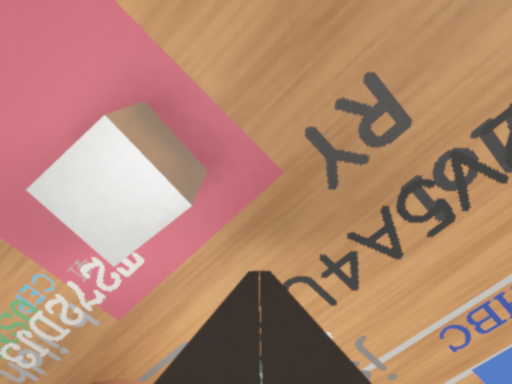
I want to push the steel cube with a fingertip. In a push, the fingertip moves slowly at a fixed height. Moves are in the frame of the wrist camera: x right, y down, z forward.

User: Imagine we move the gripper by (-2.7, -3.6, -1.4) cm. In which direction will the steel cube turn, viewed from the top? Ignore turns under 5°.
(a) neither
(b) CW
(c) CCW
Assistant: c

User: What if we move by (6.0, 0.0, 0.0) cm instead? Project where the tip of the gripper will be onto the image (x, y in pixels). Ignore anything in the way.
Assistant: (429, 283)

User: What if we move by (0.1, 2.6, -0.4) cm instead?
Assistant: (261, 363)

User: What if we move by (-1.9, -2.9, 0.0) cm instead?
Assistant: (204, 201)
